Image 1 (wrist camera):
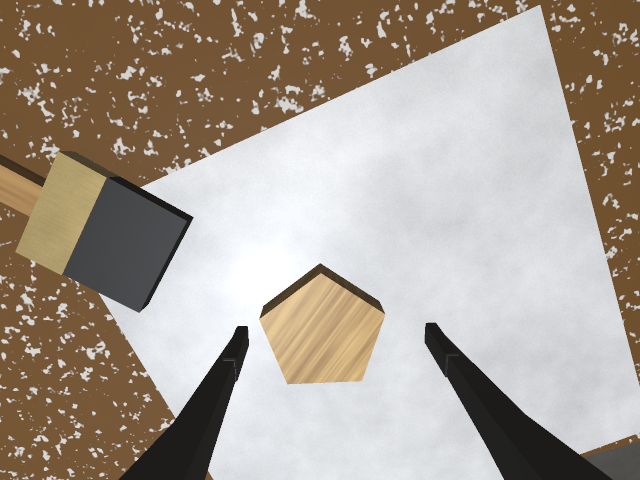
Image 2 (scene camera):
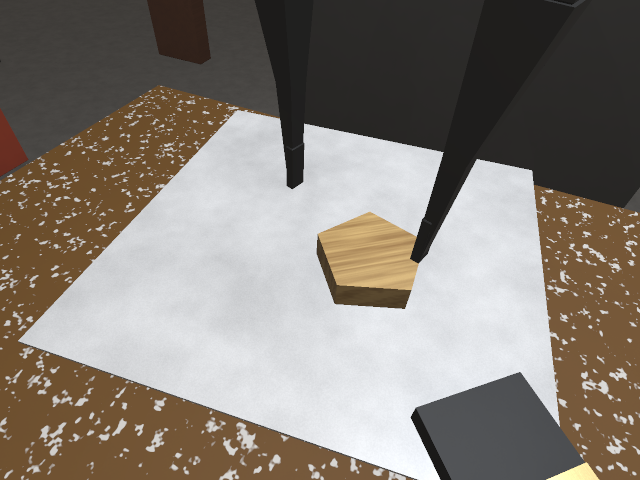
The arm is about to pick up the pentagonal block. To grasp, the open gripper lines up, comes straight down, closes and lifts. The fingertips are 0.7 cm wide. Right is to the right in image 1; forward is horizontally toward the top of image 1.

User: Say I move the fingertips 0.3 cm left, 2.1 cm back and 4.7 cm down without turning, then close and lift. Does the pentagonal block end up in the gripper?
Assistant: Yes.
